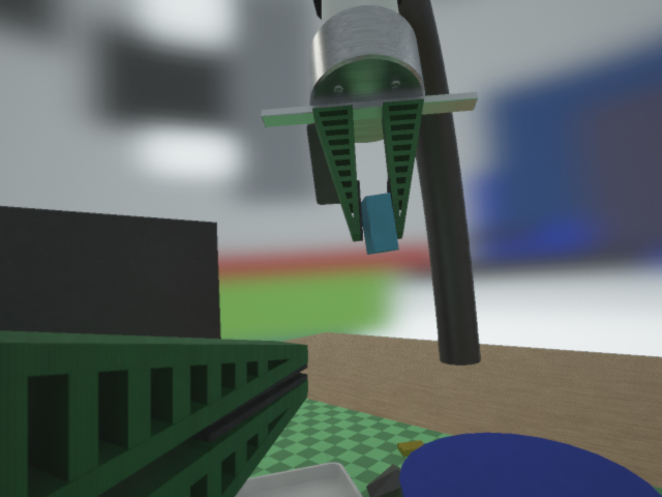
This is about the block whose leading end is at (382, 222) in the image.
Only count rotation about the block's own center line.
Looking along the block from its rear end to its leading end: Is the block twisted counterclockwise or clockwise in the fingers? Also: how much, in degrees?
clockwise, 6°
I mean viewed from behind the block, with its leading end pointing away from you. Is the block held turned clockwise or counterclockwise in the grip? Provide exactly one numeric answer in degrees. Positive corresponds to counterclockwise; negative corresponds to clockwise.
-6
